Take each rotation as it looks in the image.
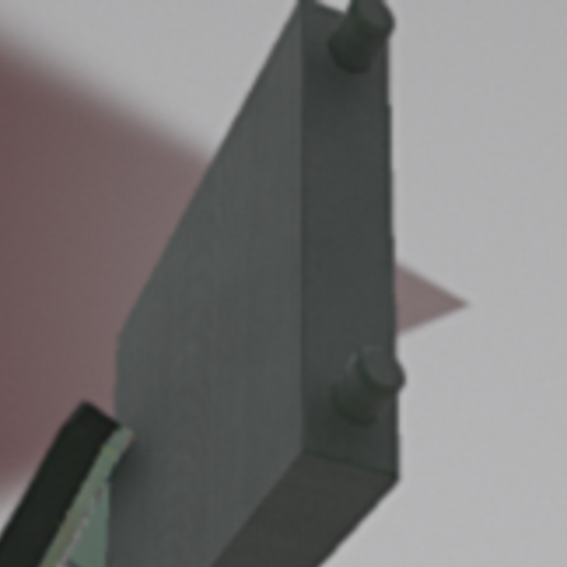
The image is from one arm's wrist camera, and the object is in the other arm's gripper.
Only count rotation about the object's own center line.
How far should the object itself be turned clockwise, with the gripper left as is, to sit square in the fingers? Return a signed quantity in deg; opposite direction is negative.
+29
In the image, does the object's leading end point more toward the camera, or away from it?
Toward
